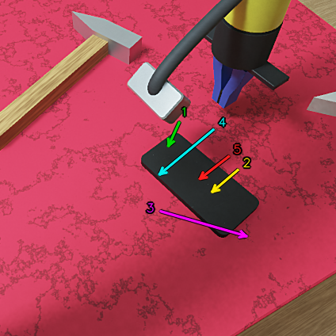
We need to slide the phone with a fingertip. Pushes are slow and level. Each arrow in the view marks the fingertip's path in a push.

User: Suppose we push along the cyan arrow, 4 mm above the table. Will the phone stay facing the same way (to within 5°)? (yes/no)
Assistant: no
